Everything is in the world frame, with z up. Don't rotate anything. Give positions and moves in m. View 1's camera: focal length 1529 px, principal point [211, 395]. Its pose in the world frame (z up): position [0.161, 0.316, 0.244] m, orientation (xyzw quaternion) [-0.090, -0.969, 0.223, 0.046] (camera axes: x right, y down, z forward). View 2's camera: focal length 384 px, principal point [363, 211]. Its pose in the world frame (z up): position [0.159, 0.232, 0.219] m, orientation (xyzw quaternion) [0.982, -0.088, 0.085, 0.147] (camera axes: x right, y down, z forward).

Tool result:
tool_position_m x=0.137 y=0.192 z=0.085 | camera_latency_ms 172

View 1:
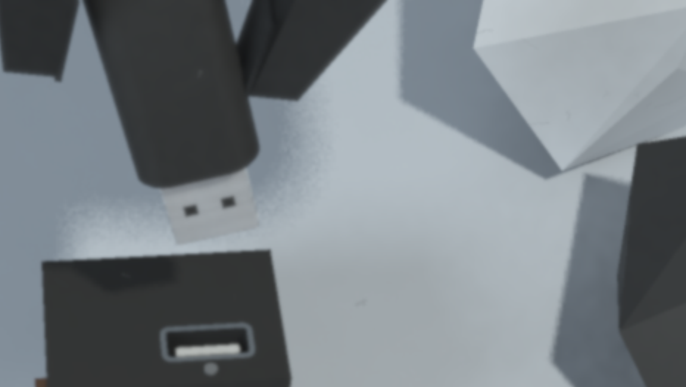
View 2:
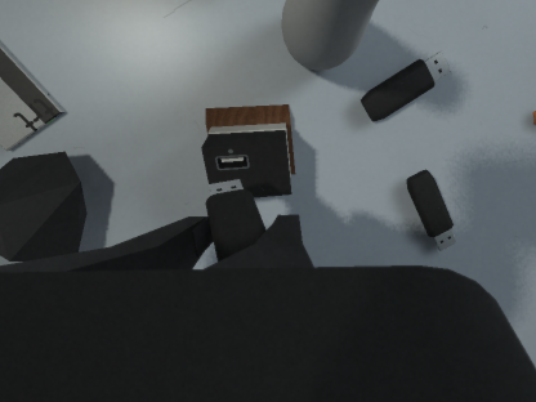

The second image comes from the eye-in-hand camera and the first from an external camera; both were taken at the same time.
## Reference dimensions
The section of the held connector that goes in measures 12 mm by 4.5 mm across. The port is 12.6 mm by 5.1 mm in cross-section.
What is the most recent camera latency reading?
172 ms
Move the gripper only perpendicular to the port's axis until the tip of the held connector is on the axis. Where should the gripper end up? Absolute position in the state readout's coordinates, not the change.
x=0.138 y=0.193 z=0.085
